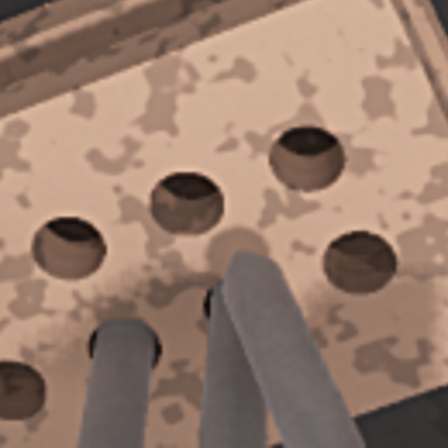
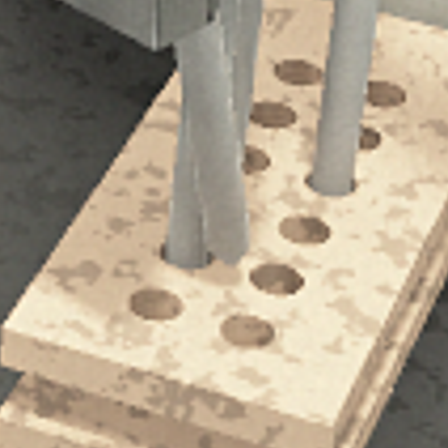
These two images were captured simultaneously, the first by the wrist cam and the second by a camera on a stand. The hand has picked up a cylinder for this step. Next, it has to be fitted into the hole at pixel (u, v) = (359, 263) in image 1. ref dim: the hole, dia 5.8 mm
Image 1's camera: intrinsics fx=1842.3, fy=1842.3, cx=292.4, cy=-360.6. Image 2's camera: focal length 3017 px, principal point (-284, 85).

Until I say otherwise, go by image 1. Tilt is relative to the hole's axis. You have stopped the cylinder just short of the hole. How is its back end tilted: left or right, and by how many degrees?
Right, 17.6°
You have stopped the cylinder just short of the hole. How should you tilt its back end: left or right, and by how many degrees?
Left, 17.6°
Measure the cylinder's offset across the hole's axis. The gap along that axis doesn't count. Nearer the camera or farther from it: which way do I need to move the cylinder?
Farther from it.
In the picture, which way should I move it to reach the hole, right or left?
right
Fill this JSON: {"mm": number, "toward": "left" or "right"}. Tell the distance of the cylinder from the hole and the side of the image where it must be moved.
{"mm": 9.0, "toward": "right"}
